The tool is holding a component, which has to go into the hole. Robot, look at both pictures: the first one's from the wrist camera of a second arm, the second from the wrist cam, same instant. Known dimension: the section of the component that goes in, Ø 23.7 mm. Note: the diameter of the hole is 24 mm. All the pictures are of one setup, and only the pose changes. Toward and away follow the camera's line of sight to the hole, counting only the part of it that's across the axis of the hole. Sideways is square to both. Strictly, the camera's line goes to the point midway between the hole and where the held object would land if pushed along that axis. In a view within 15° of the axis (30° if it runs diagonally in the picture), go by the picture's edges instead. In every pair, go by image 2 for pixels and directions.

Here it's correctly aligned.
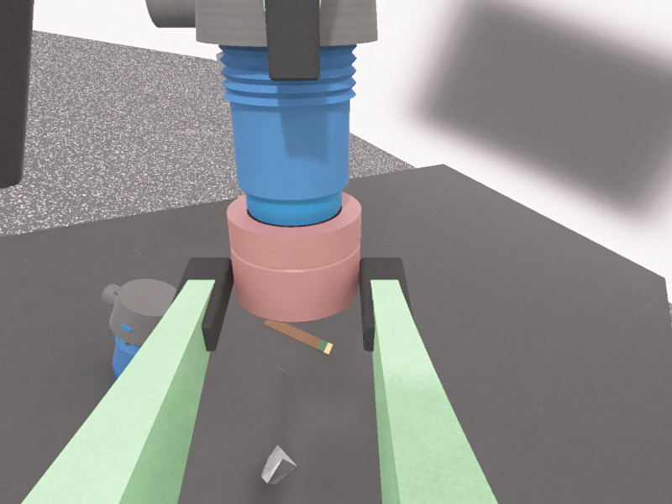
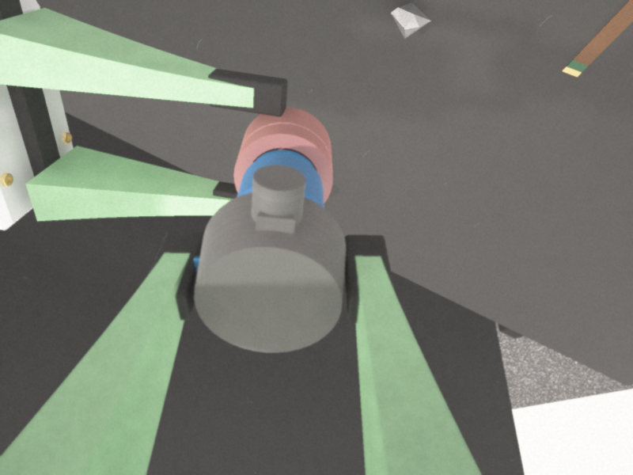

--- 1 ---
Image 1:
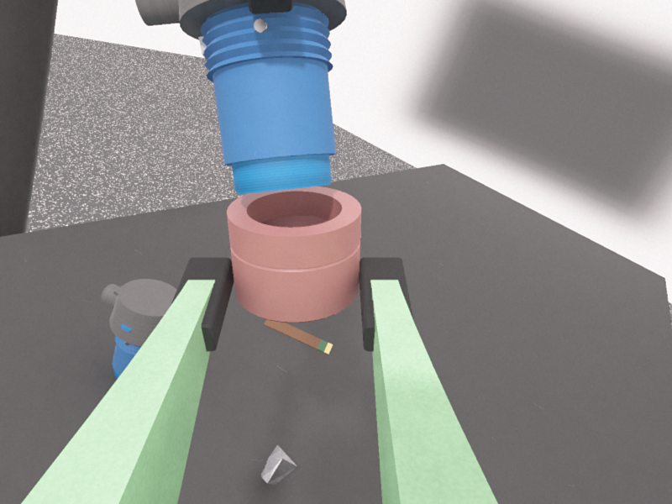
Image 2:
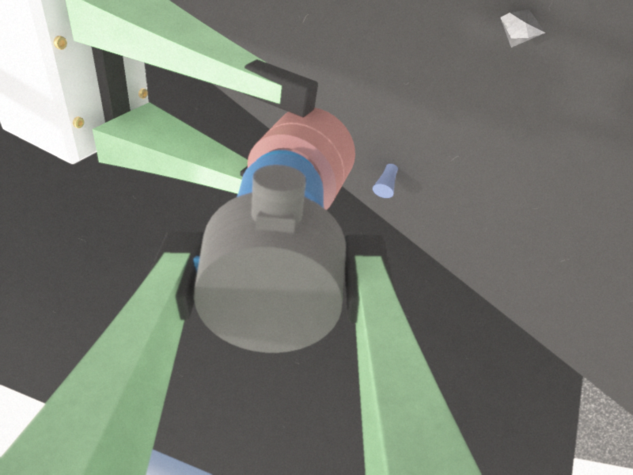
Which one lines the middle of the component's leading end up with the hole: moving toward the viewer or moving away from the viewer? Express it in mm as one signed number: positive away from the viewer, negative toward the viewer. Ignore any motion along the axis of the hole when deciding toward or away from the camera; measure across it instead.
2
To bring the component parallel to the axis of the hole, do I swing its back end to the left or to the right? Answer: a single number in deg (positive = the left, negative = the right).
15
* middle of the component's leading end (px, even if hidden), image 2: [283, 180]
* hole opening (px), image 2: [290, 178]

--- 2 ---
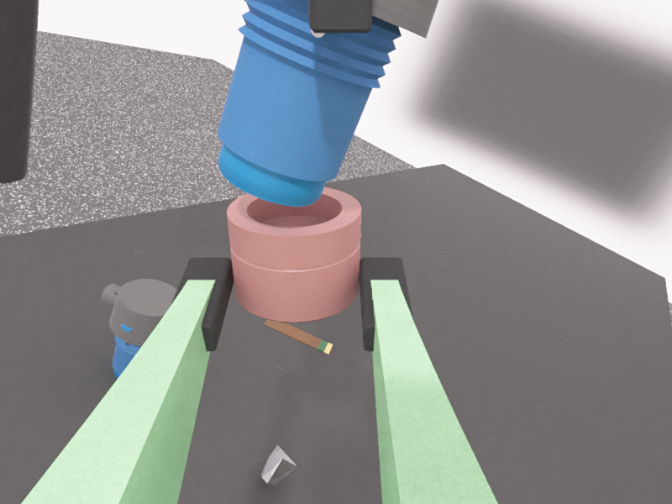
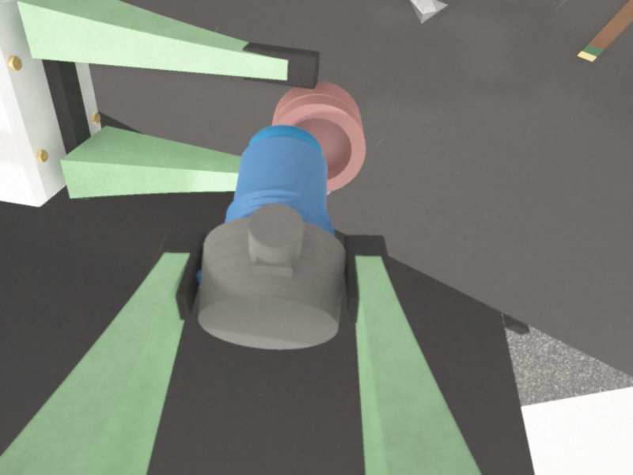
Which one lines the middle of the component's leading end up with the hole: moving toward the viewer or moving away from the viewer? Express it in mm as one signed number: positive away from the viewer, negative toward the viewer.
5
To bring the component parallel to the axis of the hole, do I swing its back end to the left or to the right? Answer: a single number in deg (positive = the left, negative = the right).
0
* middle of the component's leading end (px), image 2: [285, 150]
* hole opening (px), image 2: [316, 151]

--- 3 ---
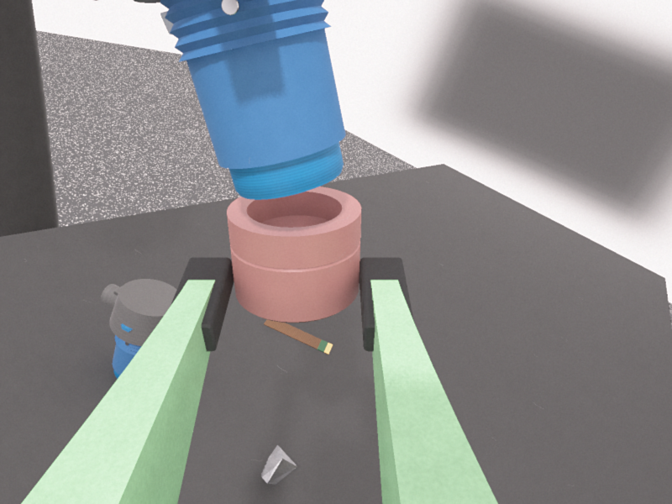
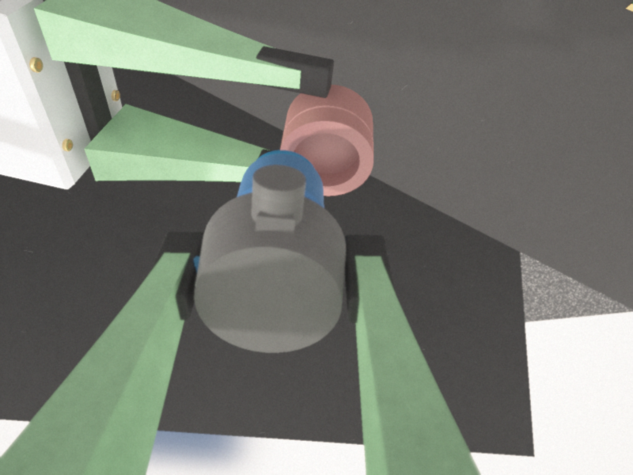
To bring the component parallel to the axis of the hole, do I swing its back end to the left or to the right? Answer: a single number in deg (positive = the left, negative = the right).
2
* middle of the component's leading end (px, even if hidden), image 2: [283, 180]
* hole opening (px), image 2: [326, 161]

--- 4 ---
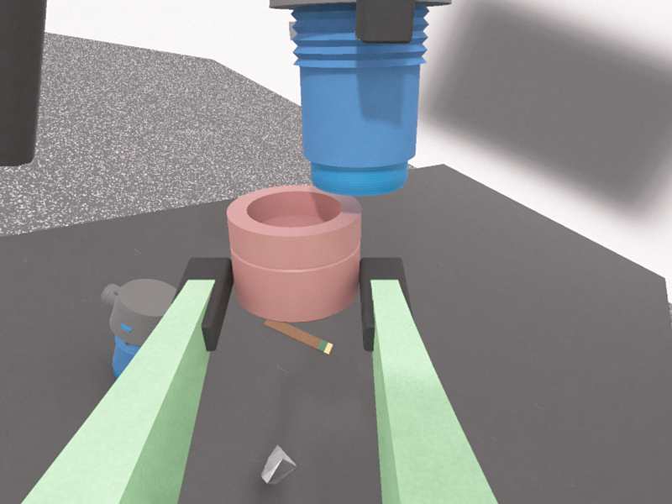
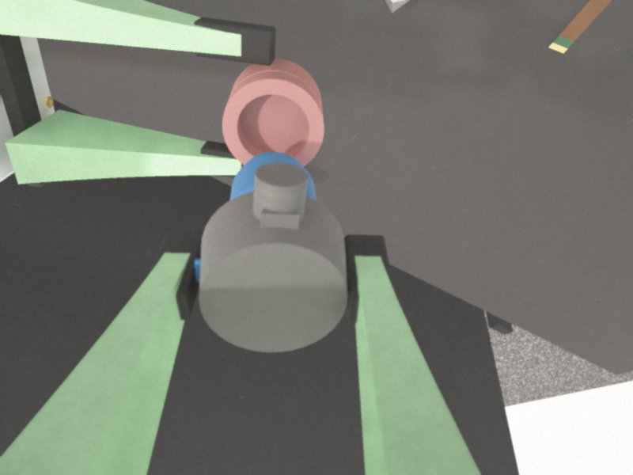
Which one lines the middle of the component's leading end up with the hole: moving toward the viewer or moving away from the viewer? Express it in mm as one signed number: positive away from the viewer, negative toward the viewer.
-16
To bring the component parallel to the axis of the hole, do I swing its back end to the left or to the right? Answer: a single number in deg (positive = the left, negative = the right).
3
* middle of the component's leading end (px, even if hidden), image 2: [273, 182]
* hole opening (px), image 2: [273, 130]

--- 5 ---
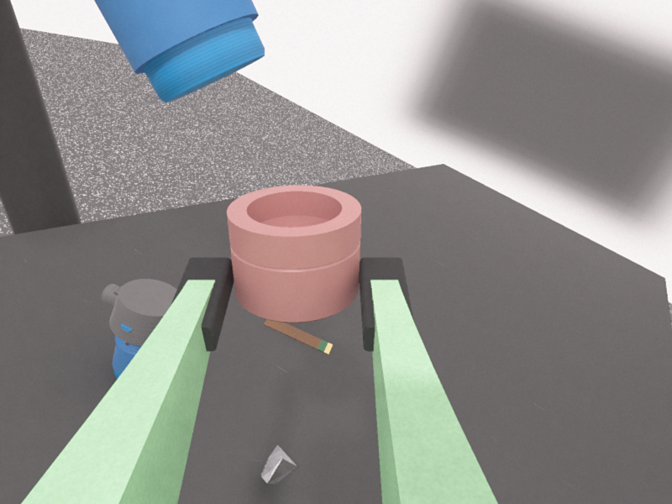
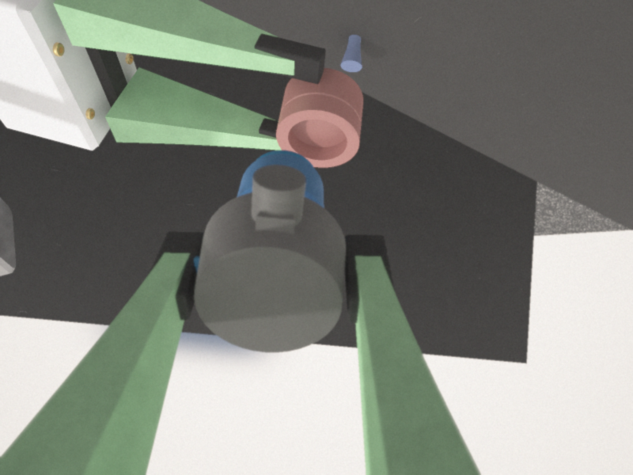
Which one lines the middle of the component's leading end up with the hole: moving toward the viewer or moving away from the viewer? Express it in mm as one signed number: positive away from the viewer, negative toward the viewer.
14
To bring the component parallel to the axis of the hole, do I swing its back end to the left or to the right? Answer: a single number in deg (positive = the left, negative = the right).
3
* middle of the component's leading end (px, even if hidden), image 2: [283, 180]
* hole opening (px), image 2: [317, 140]
